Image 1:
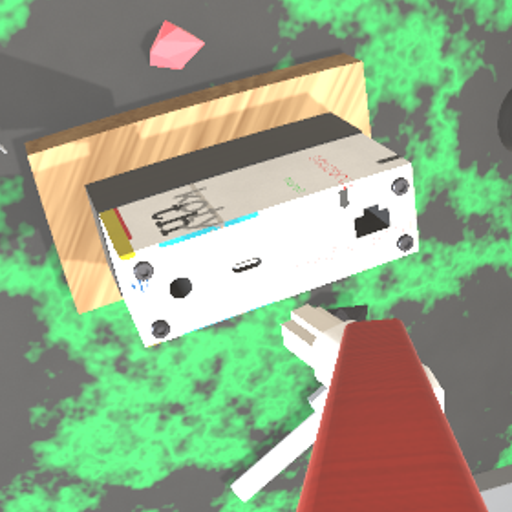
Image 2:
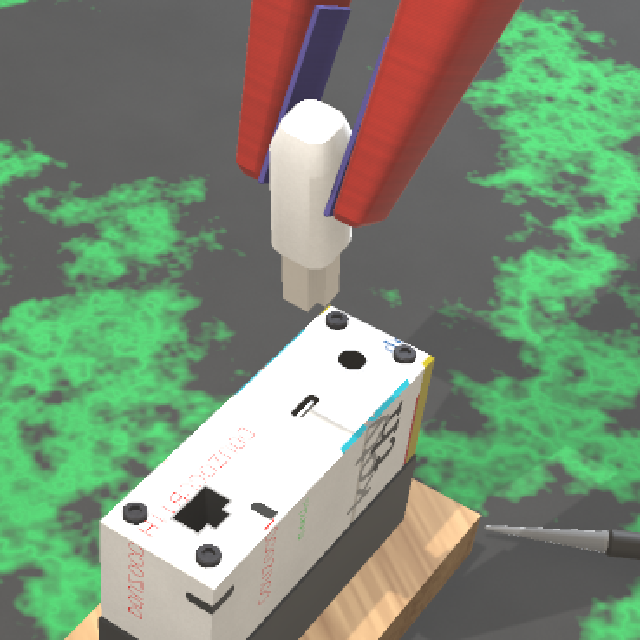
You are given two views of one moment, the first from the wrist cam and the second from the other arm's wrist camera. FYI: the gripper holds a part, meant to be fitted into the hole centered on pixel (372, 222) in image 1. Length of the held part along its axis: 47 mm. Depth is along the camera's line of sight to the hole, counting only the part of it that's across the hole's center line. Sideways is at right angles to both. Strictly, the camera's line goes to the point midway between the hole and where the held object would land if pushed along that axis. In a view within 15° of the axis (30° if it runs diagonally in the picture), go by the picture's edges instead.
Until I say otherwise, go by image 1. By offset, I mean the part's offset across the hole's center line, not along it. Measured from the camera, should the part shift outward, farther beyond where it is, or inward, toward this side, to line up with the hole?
Outward
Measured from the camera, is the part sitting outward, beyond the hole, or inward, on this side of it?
Inward
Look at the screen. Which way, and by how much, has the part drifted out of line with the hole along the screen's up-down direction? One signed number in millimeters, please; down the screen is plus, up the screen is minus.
+33.7 mm
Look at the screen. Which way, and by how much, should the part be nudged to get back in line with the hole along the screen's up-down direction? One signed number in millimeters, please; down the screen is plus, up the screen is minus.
-33.7 mm
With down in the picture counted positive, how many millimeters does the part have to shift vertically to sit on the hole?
-33.7 mm
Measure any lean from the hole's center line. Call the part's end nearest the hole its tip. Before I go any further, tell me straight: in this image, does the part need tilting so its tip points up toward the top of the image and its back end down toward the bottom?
Yes
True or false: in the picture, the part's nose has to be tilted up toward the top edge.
True
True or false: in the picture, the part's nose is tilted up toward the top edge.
False
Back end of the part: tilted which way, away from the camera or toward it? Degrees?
Away from the camera, 5°
